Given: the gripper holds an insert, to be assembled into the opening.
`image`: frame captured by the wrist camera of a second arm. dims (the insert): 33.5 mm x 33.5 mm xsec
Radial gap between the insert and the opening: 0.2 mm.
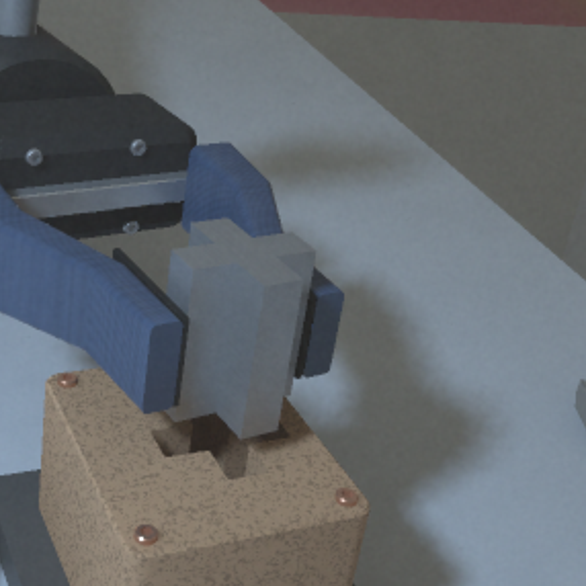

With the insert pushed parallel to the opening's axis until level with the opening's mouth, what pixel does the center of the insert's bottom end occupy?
(219, 423)
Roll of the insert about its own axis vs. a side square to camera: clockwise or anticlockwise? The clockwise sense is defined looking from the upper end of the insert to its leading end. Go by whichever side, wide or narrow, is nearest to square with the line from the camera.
anticlockwise
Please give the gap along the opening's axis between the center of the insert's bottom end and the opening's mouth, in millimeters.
8
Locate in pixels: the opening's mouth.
(220, 434)
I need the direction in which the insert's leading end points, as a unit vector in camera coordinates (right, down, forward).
[-0.11, 0.89, 0.44]
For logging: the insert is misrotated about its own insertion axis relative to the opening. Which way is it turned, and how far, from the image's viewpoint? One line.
counterclockwise 7 degrees
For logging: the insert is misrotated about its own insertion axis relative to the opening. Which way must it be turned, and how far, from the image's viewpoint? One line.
clockwise 7 degrees
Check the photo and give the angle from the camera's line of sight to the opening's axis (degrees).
54
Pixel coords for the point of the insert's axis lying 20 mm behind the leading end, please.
(233, 328)
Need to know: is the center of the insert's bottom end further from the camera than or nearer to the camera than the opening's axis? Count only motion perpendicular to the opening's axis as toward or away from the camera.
further
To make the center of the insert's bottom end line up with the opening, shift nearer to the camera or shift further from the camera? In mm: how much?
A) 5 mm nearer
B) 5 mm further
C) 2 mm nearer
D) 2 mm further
A
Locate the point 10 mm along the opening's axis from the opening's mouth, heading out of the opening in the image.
(225, 400)
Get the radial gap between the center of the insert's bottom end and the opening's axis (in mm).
5
